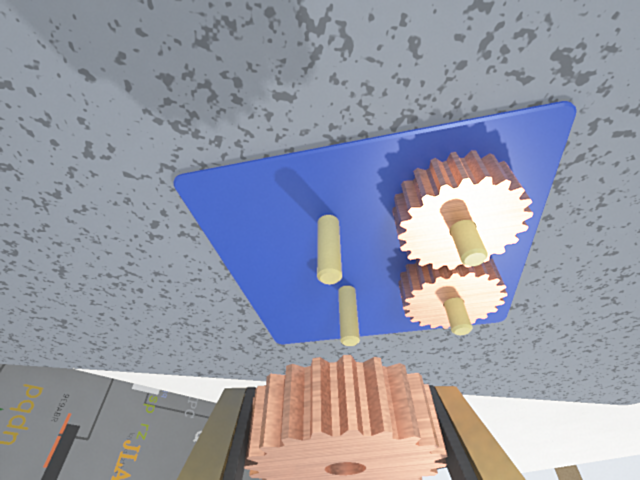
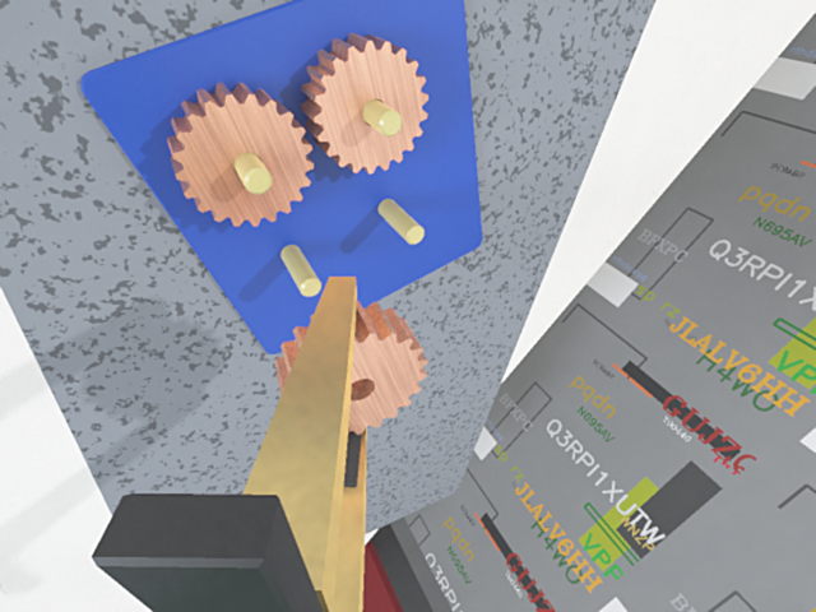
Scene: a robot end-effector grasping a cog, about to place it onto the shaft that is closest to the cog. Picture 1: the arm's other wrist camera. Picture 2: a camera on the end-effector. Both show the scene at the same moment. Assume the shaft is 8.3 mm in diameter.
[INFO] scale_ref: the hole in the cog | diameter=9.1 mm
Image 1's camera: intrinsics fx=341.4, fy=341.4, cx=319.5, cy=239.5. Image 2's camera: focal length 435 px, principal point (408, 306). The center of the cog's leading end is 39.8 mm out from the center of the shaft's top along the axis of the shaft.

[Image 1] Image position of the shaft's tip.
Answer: (329, 278)

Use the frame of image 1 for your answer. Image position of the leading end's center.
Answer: (341, 401)

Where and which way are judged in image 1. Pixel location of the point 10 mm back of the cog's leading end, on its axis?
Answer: (344, 446)

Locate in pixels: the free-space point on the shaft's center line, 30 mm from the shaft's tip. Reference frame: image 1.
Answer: (331, 366)

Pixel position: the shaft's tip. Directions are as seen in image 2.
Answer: (311, 289)

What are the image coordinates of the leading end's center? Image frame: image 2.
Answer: (346, 356)

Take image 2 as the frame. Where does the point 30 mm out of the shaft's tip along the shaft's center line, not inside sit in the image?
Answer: (341, 339)

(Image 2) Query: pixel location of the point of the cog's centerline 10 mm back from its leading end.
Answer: (355, 378)

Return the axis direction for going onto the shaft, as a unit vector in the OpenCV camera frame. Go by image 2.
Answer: [-0.48, -0.58, 0.66]

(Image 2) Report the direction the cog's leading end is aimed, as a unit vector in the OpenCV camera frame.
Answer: [-0.39, -0.60, 0.70]

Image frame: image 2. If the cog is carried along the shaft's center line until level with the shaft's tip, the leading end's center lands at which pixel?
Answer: (305, 286)

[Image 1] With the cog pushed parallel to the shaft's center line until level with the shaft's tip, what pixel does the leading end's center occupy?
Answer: (336, 274)

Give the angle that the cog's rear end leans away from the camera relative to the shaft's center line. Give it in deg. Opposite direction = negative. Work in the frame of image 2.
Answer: -2

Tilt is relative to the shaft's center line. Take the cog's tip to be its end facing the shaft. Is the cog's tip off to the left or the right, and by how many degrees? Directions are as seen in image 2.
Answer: The right, 5°

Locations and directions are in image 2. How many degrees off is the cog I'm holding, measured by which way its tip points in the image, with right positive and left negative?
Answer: 5°

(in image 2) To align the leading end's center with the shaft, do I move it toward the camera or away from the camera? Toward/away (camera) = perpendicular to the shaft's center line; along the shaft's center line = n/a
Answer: Away

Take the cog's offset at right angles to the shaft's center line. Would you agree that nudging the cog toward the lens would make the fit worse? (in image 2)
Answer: Yes
